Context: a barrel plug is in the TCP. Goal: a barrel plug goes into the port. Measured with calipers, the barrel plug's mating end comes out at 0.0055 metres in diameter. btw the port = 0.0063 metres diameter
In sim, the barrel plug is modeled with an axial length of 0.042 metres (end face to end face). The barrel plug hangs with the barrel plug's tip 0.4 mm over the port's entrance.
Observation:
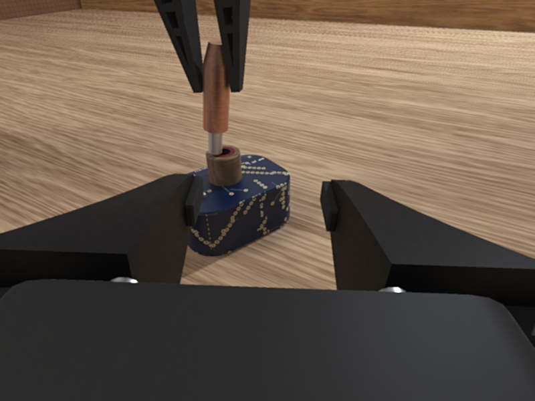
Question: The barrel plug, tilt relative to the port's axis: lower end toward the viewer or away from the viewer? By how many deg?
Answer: away, 4°
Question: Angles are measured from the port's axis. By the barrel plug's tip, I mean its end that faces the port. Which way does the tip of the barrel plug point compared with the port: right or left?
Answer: Left
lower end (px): (215, 153)
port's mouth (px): (222, 151)
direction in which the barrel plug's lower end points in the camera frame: [-0.10, 0.80, 0.59]
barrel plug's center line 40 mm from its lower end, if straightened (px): (202, 46)
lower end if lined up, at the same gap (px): (222, 150)
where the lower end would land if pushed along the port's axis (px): (215, 154)
